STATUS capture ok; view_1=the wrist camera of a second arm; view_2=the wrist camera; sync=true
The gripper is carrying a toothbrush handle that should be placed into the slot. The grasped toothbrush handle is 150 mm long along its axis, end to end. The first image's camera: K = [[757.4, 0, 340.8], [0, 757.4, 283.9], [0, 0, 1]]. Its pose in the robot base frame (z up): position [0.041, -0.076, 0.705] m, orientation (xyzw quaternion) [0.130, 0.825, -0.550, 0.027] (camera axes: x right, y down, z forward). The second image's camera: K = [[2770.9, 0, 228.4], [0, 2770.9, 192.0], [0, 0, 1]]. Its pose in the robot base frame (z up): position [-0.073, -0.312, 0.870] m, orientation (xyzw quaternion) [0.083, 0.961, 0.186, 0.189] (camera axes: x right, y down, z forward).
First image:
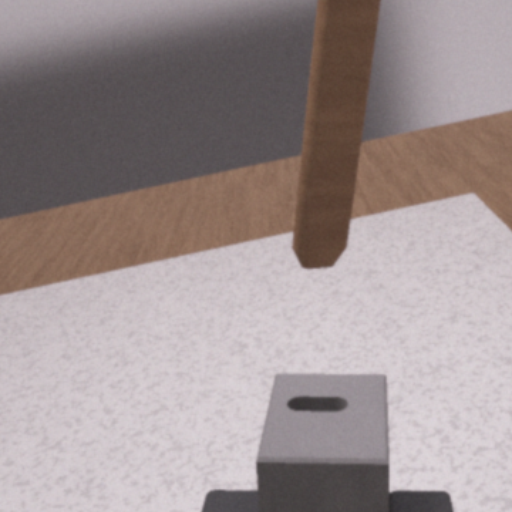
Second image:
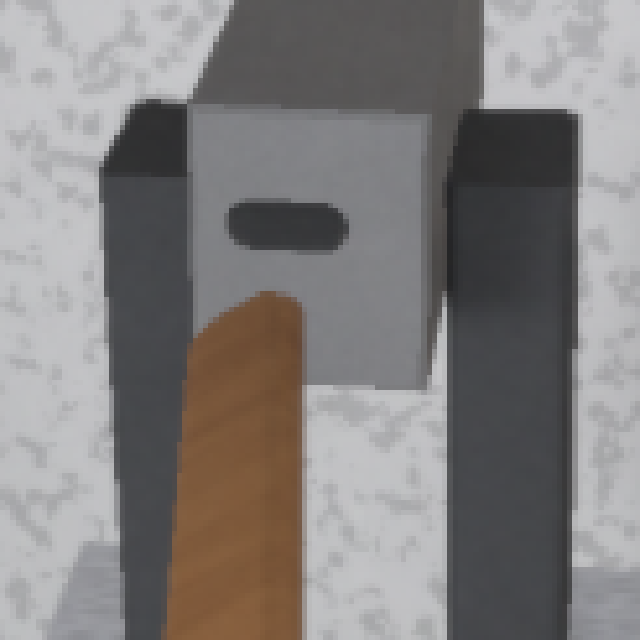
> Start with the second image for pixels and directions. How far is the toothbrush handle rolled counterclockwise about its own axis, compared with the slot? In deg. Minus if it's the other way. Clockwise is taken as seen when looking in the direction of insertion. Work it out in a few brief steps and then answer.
Across its leading end, its midline runs from (215, 332) to (278, 297)
Matched to the slot, that would run from (209, 315) to (283, 314)
So it's rolled about 31° counterclockwise
Final answer: 31
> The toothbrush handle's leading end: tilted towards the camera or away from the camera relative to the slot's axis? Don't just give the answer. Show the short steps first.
If it were straight, the toothbrush handle would be seen about 28° from end-on
It's seen about 26° from end-on
Its back end leans 28 - 26 = 2° towards the camera, so its leading end points away from the camera
Final answer: Away
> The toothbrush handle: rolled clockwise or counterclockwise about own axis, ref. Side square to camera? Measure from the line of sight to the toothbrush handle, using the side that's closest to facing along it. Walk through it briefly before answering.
Across its leading end, its midline runs from (215, 332) to (278, 297)
Square to the camera, that would run from (209, 313) to (283, 316)
So it's rolled about 34° counterclockwise
Final answer: Counterclockwise
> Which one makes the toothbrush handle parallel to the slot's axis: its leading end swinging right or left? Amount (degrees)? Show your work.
Leading end at (246, 315)
30 mm back along its center line: (239, 473)
If it were straight, that would be at (192, 473)
The difference has a component of 44.6 px right
At about 11.85 px/mm, that's 44.6 / 11.85 = 3.8 mm
Its back end leans asin(3.8 / 30) = 7° that way, so its leading end points left
Final answer: 7° right
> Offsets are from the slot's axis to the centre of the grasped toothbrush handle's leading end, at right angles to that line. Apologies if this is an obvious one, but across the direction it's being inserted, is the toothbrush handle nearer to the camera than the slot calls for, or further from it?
nearer
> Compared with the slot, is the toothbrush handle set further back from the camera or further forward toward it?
Further forward
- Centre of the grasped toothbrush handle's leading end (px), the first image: (317, 265)
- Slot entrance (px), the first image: (317, 403)
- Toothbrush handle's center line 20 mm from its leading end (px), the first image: (329, 168)
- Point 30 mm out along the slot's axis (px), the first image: (314, 272)
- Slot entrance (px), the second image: (286, 226)
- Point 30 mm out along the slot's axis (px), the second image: (243, 357)
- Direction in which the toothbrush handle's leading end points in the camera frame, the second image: [0.03, -0.40, 0.91]
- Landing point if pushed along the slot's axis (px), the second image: (290, 187)
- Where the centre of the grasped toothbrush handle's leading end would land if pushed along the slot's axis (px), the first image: (320, 392)
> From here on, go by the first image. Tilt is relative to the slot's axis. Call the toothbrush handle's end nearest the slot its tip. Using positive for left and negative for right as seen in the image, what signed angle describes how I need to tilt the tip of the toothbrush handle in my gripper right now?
-8°
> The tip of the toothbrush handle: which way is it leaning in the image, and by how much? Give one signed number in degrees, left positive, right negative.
8°
